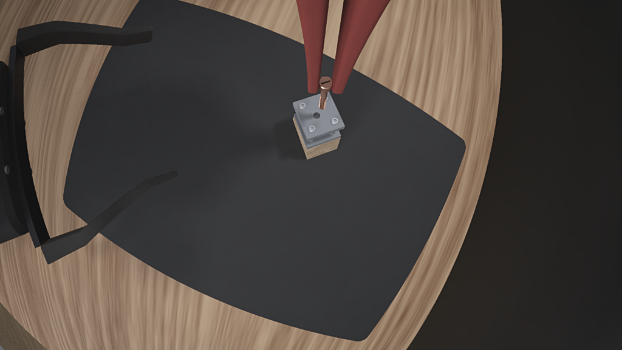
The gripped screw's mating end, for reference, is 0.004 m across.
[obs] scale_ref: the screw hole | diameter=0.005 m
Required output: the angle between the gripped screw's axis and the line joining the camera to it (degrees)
23 degrees
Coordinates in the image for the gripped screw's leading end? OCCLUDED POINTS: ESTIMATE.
(322, 106)
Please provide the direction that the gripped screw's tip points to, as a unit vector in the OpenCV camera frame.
[0.00, 0.14, 0.99]
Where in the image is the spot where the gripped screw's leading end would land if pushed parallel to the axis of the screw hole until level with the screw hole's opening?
(320, 115)
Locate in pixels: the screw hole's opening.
(316, 115)
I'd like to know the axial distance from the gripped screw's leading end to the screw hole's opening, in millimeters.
13.9 mm
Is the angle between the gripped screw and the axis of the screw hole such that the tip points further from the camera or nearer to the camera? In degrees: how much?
further, 3 degrees
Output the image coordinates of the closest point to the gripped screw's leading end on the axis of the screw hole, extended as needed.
(317, 106)
